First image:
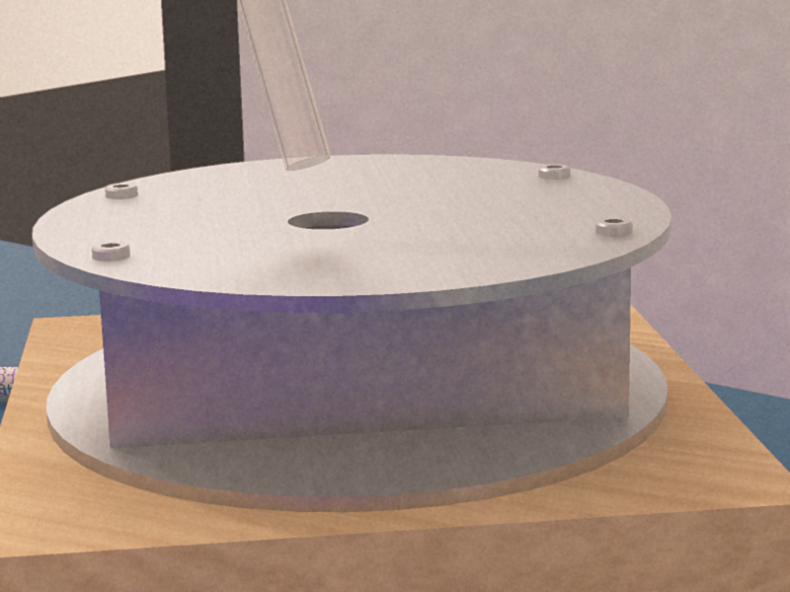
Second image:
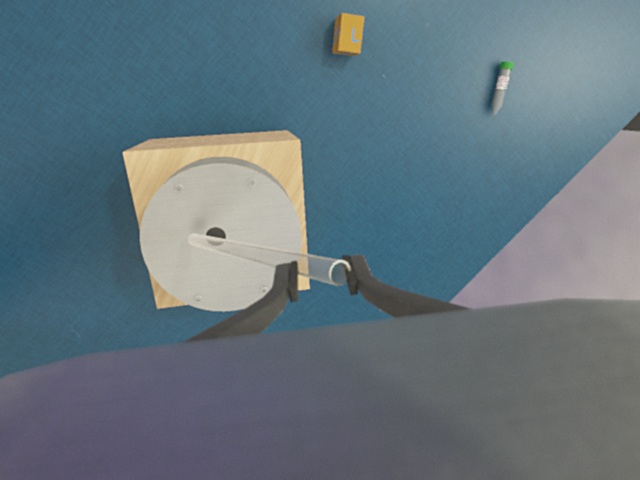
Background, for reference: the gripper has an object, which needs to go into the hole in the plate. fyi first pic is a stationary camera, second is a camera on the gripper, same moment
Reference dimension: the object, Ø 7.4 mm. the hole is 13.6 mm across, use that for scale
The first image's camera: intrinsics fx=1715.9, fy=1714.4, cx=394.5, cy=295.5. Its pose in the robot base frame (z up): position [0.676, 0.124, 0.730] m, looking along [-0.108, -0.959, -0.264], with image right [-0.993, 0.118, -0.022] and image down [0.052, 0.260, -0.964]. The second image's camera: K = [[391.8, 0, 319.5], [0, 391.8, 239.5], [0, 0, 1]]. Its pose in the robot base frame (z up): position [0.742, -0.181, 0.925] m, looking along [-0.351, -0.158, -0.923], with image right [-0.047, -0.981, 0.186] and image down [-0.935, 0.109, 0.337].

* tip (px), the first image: (308, 163)
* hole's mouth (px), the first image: (328, 220)
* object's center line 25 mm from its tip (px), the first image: (265, 13)
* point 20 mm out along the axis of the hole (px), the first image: (324, 100)
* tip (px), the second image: (193, 239)
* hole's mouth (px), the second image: (215, 236)
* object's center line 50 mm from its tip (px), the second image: (218, 245)
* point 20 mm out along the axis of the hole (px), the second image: (214, 247)
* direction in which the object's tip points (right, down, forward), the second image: [-0.53, -0.06, 0.84]
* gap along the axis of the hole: 12.2 mm
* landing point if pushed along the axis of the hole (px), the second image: (195, 233)
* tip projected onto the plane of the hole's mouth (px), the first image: (310, 238)
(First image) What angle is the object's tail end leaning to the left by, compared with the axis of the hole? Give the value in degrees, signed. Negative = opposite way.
+14
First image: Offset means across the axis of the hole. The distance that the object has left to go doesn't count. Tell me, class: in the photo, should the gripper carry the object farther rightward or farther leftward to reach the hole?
It should carry it farther rightward.
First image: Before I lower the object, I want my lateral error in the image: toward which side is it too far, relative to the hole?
The left.
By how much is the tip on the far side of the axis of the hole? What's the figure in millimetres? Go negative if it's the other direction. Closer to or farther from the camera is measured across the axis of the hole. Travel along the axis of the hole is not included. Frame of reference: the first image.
-12.8
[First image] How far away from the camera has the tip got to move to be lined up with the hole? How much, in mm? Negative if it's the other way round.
+12.8
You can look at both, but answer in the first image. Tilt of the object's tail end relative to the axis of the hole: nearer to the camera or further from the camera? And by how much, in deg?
further, 22°
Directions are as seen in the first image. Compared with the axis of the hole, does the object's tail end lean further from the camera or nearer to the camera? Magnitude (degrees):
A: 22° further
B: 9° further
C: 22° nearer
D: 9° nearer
A
